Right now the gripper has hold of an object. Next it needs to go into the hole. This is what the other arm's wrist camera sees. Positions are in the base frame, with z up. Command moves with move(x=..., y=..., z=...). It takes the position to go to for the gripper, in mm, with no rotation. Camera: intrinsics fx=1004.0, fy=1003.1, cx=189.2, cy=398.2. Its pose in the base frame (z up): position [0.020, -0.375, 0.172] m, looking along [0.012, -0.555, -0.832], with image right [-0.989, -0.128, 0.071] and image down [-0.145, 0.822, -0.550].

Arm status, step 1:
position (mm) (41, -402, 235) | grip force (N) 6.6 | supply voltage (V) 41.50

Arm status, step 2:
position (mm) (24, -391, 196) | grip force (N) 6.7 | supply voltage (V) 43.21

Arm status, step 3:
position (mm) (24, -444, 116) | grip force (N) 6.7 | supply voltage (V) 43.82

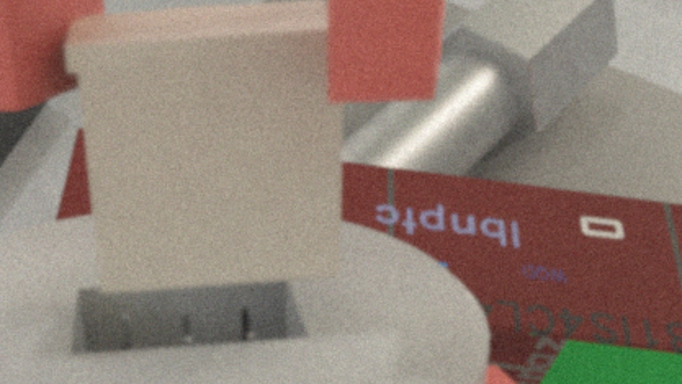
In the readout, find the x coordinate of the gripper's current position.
24 mm
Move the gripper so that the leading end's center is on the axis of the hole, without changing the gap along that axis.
move(x=27, y=-443, z=116)
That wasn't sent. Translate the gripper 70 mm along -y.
move(x=24, y=-514, z=116)
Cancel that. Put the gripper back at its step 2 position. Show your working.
Now at (24, -444, 116)
Move by (0, 53, 80)
x: 24 + 0 = 24
y: -444 + 53 = -391
z: 116 + 80 = 196
So: move(x=24, y=-391, z=196)
